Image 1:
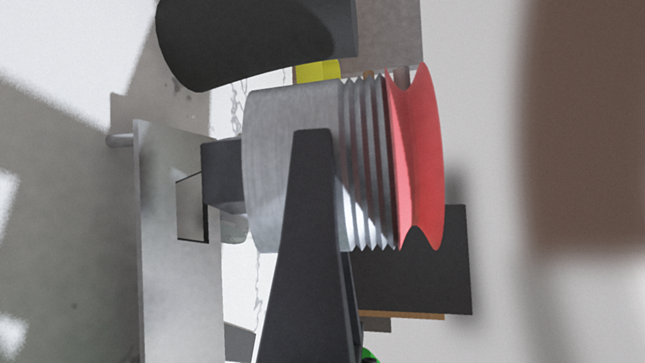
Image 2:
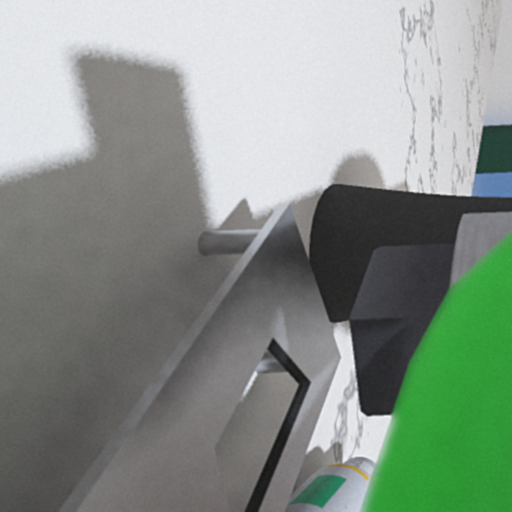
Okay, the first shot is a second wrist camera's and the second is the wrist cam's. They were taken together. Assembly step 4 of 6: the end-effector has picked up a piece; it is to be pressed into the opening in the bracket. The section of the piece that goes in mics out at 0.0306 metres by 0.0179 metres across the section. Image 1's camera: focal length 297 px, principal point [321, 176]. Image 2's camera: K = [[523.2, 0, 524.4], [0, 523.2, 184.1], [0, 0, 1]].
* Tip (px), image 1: [215, 174]
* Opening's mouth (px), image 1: [193, 208]
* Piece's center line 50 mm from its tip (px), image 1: [351, 163]
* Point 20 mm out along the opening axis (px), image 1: [236, 207]
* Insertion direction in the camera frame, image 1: [-0.97, 0.05, 0.22]
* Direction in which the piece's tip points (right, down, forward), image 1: [-0.98, 0.08, 0.19]
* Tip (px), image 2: [370, 316]
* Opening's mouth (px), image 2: [264, 423]
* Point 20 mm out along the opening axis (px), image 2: [372, 419]
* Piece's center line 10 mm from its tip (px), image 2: [422, 314]
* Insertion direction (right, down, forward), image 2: [-1.00, 0.05, 0.02]
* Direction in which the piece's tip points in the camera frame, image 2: [-1.00, 0.04, -0.02]
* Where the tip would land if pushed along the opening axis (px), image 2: [272, 320]
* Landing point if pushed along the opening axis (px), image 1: [170, 177]
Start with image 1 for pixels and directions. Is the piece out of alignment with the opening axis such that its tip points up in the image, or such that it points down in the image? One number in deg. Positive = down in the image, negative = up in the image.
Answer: 2
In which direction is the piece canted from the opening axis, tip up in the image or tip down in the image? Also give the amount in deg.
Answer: Down, 2 degrees
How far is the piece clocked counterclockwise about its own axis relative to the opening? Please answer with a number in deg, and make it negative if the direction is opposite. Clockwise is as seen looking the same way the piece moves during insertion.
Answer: -2
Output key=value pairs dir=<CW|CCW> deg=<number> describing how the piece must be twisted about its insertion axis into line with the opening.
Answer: dir=CCW deg=2
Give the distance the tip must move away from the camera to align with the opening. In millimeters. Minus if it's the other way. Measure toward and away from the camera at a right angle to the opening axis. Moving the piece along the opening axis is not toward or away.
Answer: 13
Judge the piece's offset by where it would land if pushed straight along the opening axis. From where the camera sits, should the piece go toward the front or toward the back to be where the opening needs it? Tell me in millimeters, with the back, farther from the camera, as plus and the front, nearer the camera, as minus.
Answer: +13 mm
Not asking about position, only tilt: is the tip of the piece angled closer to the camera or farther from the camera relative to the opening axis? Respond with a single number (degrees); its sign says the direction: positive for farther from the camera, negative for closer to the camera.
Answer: -1
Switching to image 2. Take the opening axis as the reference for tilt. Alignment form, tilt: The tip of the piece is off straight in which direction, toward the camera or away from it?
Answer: The tip is off straight by 2° toward the camera.
